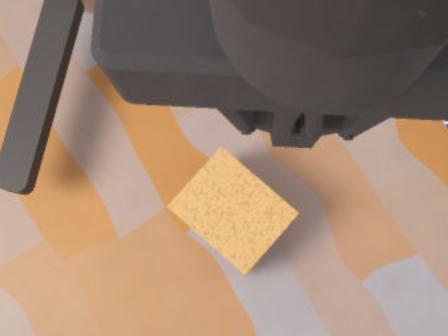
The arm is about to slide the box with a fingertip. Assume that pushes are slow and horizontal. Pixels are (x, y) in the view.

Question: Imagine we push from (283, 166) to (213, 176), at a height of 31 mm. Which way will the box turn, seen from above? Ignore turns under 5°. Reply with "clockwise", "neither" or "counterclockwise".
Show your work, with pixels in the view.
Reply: In the view, it goes mostly left.
The center of mass is at (234, 214).
The push's line passes above the center of mass.
Pushing left, above the center of mass, turns it counterclockwise.
Answer: counterclockwise
